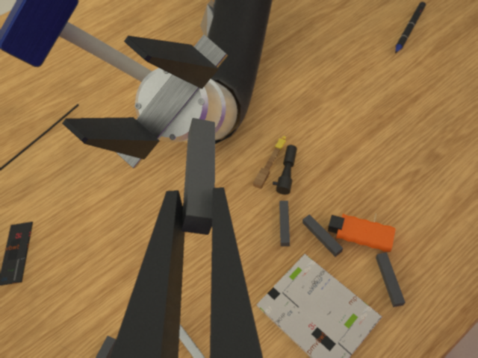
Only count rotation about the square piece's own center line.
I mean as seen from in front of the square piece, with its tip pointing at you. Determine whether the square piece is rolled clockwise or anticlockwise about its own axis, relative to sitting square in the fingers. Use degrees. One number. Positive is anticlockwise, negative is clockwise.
19
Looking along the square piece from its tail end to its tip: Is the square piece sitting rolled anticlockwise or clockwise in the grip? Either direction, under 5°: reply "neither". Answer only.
Clockwise
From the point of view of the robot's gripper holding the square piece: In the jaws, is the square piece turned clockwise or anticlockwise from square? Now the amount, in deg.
Clockwise, 19°
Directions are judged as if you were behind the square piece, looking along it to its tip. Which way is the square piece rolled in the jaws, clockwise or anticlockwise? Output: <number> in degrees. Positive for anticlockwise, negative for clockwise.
-19
